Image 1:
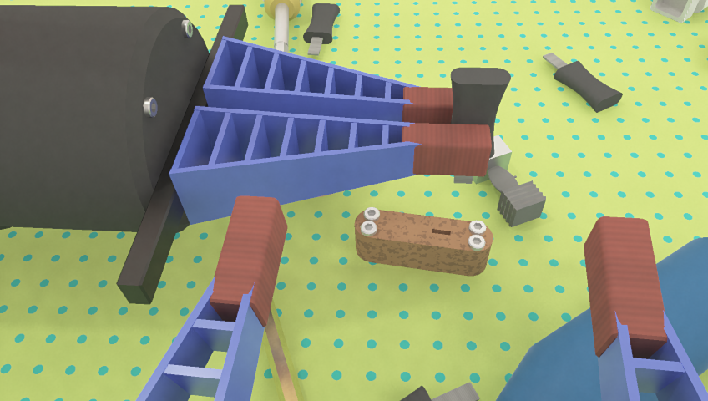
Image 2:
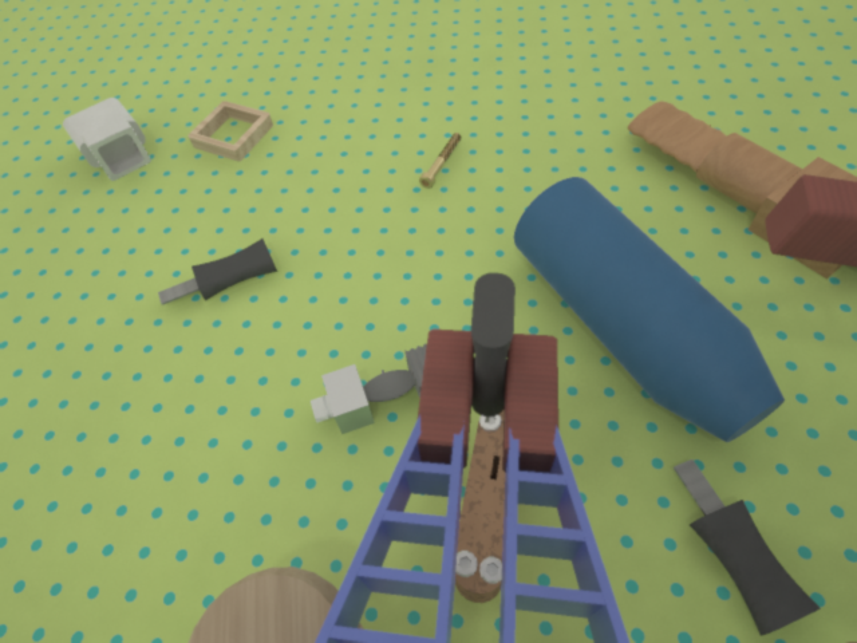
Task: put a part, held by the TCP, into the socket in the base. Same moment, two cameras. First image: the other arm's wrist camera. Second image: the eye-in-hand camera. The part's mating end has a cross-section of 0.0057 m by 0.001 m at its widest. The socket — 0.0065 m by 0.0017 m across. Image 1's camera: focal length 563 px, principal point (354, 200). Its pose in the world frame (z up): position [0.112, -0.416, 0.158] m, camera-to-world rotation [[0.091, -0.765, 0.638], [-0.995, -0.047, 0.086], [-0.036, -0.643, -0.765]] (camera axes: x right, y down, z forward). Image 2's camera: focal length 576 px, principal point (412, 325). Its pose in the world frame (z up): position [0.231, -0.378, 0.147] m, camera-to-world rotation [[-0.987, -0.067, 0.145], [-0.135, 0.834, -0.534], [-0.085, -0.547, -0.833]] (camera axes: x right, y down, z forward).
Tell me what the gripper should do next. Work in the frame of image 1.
Turn the part 6.4° clockwise, as seen from its top. Shift the part 4 mm left and 3 mm to the near side. Then push it straight in.
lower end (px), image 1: (462, 182)
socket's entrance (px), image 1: (441, 232)
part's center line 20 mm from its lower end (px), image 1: (470, 135)
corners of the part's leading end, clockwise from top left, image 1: (453, 180), (471, 181), (471, 183), (453, 183)
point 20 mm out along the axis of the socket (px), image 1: (446, 193)
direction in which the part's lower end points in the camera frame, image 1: [0.04, 0.64, 0.77]
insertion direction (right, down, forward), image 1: [0.04, 0.64, 0.77]
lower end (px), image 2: (487, 411)
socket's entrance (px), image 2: (495, 467)
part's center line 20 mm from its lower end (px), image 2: (490, 369)
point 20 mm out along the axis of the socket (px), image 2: (498, 437)
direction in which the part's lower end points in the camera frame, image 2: [0.09, 0.55, 0.83]
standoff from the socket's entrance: 23 mm
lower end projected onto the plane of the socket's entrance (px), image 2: (485, 448)
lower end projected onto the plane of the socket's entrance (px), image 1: (455, 226)
